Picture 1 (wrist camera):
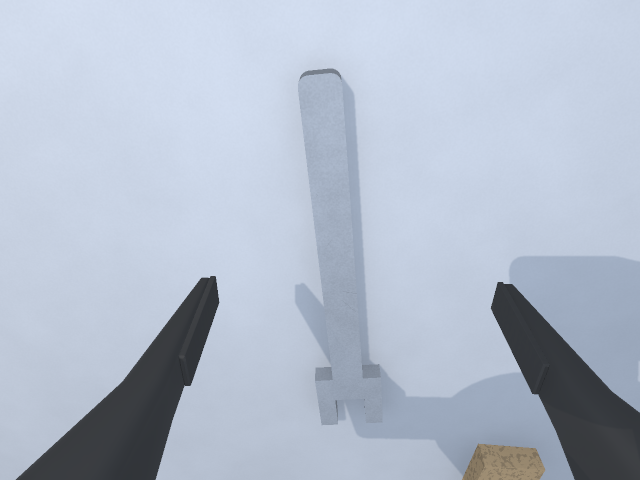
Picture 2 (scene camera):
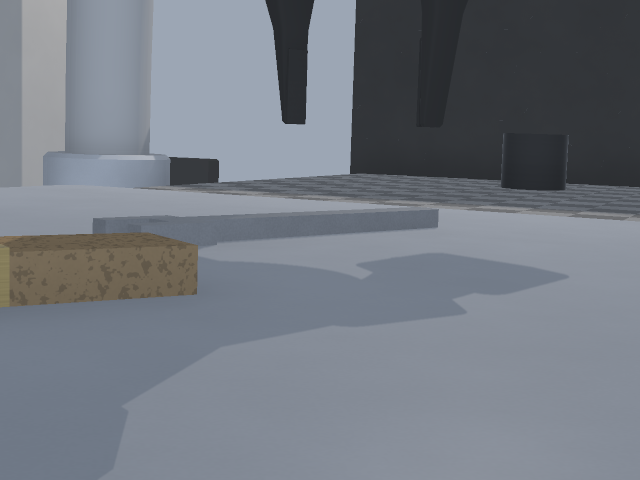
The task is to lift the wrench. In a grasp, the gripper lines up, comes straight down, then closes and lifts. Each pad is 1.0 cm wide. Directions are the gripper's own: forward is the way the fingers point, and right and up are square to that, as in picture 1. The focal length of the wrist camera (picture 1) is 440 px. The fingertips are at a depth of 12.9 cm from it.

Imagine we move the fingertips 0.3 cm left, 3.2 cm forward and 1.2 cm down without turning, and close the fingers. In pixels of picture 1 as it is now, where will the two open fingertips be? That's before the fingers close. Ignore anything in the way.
(232, 261) and (450, 265)

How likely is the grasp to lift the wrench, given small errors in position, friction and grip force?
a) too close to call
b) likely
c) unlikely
c

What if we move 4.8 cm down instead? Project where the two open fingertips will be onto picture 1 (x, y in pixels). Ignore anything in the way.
(232, 399) and (464, 405)

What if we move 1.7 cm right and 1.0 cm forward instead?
(278, 270) and (537, 276)

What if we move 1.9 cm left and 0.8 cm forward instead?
(164, 271) and (424, 277)

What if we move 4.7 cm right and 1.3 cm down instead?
(373, 327) and (637, 332)

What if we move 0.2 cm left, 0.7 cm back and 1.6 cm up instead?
(199, 258) and (509, 265)

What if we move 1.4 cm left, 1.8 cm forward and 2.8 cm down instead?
(197, 319) and (421, 324)
